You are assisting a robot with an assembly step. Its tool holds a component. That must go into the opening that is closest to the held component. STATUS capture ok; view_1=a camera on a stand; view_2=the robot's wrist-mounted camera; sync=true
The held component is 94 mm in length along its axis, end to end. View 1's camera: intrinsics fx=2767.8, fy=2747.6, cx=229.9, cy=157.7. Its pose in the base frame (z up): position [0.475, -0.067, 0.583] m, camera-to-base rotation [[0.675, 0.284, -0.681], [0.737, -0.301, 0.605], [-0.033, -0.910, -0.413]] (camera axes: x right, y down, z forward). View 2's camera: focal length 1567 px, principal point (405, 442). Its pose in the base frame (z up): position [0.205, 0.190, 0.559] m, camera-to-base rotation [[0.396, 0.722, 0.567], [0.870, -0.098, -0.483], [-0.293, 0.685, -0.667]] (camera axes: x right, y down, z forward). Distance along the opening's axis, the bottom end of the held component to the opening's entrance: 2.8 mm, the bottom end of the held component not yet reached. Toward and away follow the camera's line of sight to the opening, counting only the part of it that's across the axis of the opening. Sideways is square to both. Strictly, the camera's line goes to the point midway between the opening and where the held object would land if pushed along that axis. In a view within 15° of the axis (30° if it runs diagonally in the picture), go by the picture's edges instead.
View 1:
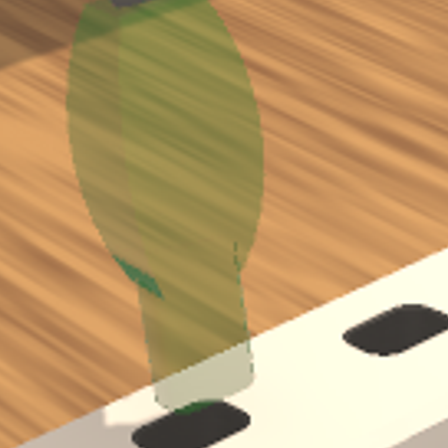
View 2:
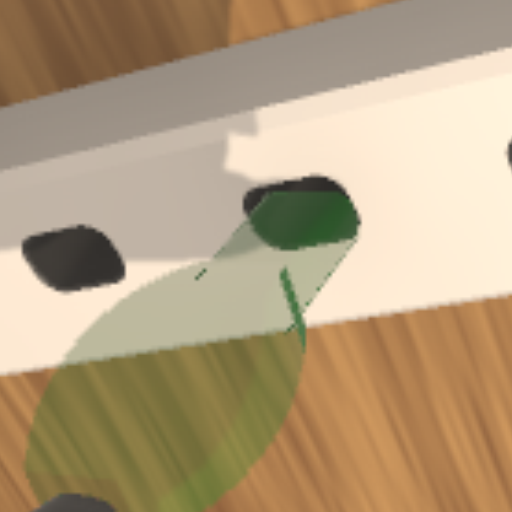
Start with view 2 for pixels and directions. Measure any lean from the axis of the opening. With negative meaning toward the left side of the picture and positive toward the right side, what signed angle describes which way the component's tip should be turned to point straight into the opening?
-6°

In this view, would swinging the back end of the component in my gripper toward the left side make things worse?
Yes

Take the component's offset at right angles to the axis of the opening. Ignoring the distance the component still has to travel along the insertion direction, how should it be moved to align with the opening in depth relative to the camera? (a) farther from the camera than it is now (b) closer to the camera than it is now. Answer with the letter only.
a

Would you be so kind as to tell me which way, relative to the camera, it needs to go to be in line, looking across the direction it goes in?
Away from the camera
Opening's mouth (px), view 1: (191, 428)
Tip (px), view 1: (205, 391)
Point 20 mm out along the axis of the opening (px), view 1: (184, 263)
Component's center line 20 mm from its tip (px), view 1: (179, 226)
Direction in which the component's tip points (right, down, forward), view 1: [0.13, 0.91, 0.40]
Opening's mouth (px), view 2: (300, 214)
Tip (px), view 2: (312, 215)
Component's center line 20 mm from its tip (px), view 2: (225, 327)
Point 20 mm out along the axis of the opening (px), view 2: (232, 333)
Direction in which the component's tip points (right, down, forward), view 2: [0.38, -0.63, 0.67]
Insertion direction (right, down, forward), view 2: [0.29, -0.68, 0.67]
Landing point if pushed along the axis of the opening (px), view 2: (321, 199)
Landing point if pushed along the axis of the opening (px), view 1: (206, 414)

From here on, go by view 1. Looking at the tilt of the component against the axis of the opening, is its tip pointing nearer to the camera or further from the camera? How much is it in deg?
1° nearer
